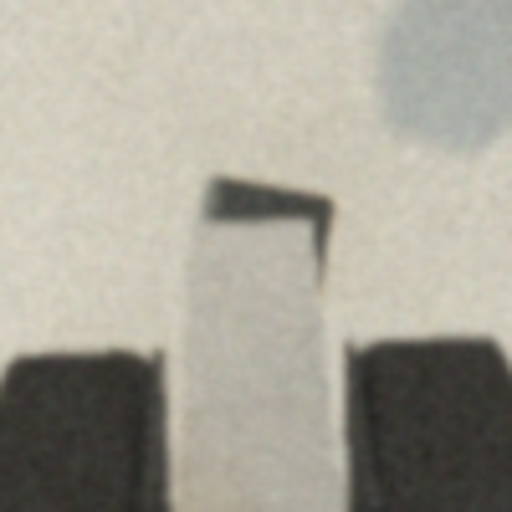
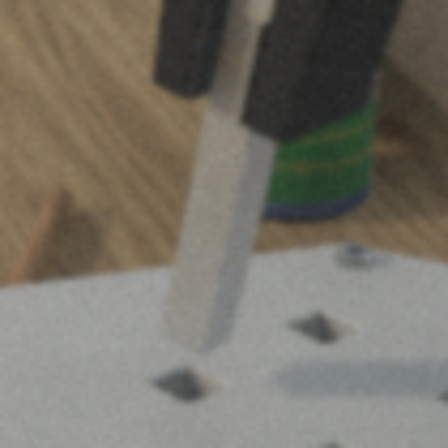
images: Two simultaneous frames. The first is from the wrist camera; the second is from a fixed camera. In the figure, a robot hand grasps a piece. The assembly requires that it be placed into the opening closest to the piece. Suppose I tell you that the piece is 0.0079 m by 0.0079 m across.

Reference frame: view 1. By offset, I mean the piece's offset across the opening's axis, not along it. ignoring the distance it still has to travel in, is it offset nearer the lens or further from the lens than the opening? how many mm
nearer the lens, 1.0 mm
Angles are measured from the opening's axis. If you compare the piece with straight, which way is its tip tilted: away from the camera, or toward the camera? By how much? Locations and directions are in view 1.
Away from the camera, 5 degrees
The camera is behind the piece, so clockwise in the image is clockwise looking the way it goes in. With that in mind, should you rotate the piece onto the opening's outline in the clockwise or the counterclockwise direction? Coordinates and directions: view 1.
Rotate it in the clockwise direction.
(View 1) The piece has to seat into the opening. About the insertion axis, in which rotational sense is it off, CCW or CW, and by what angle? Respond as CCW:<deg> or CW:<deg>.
CCW:10
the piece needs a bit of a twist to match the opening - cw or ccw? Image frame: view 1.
cw
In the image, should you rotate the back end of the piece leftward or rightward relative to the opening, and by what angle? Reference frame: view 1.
Leftward, 8°
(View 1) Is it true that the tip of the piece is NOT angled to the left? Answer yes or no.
no
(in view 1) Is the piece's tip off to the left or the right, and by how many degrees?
The left, 8°
